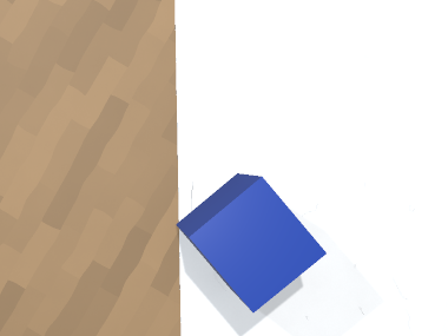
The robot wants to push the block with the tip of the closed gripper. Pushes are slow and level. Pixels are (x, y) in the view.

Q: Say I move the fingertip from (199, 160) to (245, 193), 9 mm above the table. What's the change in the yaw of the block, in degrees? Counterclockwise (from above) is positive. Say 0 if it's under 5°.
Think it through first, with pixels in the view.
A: In the view, it goes mostly right.
The center of mass is at (244, 237). Projected to the push's height, it's at (237, 233).
The push's line passes above the center of mass.
Pushing right, above the center of mass, turns it clockwise.
Answer: -33
